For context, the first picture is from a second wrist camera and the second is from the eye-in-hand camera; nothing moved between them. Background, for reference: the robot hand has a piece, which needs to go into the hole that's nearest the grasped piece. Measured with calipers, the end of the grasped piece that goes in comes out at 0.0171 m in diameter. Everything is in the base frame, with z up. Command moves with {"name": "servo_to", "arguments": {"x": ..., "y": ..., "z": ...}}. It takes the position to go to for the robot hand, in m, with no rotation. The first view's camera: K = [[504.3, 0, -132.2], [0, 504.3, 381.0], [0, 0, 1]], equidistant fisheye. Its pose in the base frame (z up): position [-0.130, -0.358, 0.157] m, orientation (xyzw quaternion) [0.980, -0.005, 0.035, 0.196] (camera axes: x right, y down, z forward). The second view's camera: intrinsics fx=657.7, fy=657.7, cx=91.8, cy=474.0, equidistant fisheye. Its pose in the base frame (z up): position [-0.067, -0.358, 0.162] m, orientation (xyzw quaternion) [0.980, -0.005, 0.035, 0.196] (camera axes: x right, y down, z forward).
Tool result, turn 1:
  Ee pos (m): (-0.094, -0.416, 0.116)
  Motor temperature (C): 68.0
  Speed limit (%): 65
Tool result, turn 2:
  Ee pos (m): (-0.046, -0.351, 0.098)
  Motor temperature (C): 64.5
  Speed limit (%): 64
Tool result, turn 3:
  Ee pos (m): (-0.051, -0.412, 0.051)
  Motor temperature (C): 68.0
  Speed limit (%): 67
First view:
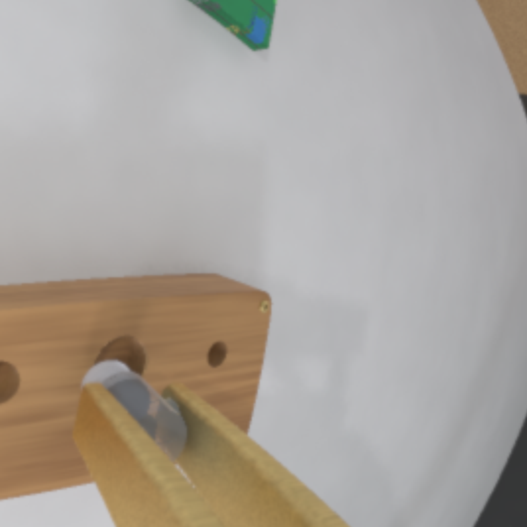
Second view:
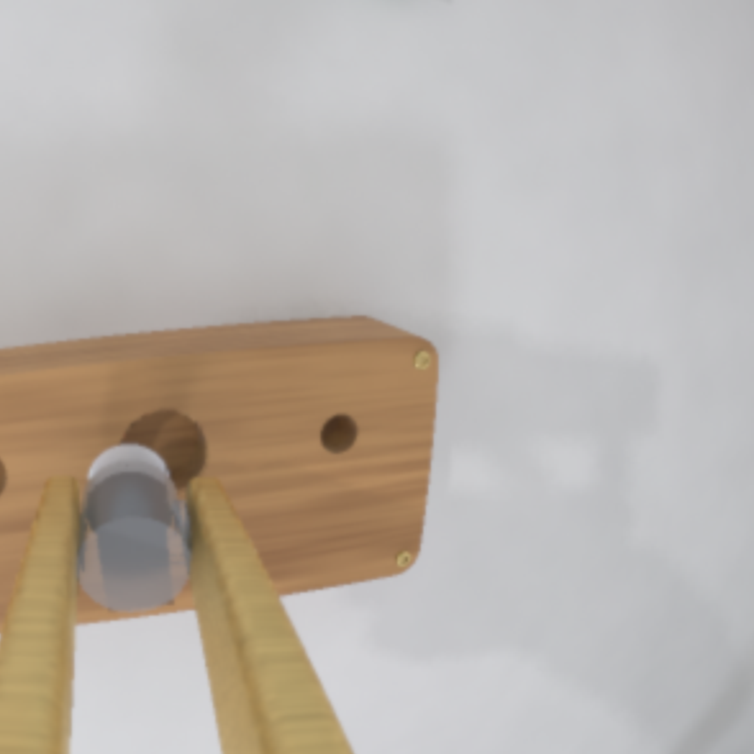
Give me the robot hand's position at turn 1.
(-0.094, -0.416, 0.116)
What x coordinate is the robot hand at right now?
-0.051 m
